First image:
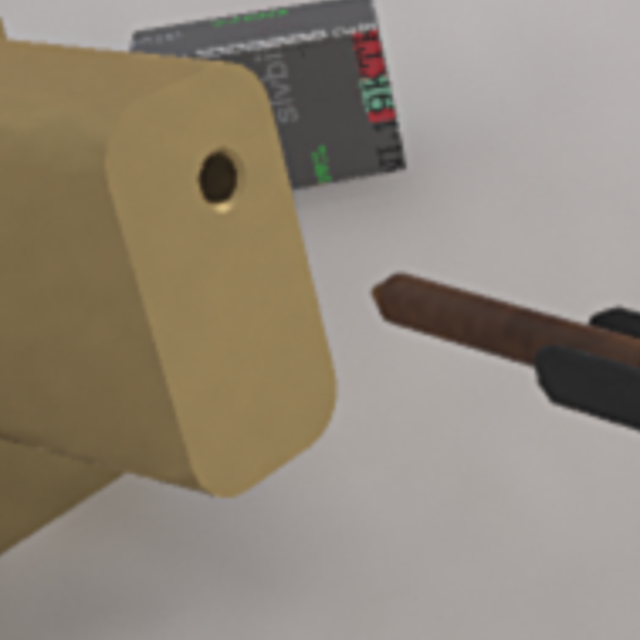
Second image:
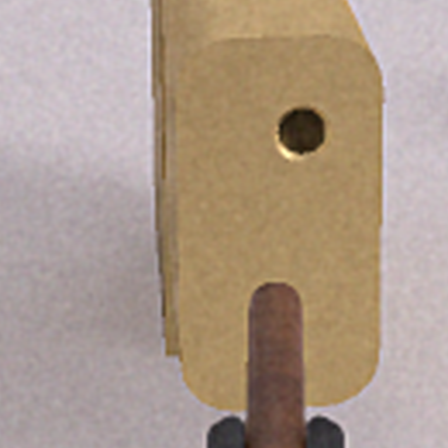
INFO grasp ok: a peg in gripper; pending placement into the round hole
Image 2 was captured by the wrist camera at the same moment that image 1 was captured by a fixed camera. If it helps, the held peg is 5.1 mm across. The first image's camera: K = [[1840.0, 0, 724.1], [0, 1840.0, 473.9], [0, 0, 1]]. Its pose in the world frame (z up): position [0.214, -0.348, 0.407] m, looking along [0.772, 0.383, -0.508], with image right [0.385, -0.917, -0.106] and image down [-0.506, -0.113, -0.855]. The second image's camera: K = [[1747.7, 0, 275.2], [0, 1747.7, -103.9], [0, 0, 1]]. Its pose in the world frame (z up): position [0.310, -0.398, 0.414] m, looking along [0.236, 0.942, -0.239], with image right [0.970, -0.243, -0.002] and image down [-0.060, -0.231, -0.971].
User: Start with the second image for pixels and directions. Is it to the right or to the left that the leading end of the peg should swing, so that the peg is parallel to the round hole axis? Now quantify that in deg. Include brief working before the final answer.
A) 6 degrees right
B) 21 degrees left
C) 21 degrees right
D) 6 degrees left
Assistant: Leading end at (275, 290)
20 mm back along its center line: (275, 402)
If it were straight, that would be at (298, 395)
The difference has a component of 24.3 px to the left
At about 11.56 px/mm, that's 24.3 / 11.56 = 2.1 mm
Its back end leans asin(2.1 / 20) = 6° that way, so its leading end points to the right
So: D
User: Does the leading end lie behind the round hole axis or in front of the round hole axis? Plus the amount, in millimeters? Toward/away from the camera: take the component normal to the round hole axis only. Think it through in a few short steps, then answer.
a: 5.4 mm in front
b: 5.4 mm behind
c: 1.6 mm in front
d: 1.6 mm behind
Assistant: The second image: leading end at (275, 290), round hole at (302, 133)
The first image: leading end at (375, 291), round hole at (222, 179)
Let g be the gap along the axis, d the offset away from the second image's camera, and s the offset to the right in the second image
s ≈ -6.9 mm
In the second image it looks 13.7 mm out along the axis: 0.38 g + 0.92 d + 0.04 s = 13.7
In the first image it looks 15.4 mm out along the axis: 0.7 g + 0.48 d + 0.54 s = 15.4
Solving: g = 23.6 mm, d = 5.4 mm
So: b
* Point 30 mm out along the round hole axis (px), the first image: (447, 213)
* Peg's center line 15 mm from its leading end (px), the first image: (487, 325)
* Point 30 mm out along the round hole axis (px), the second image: (340, 251)
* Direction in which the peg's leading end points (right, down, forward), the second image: [0.00, -0.27, 0.96]
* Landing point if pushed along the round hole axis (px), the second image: (254, 192)
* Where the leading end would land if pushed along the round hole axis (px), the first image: (201, 260)
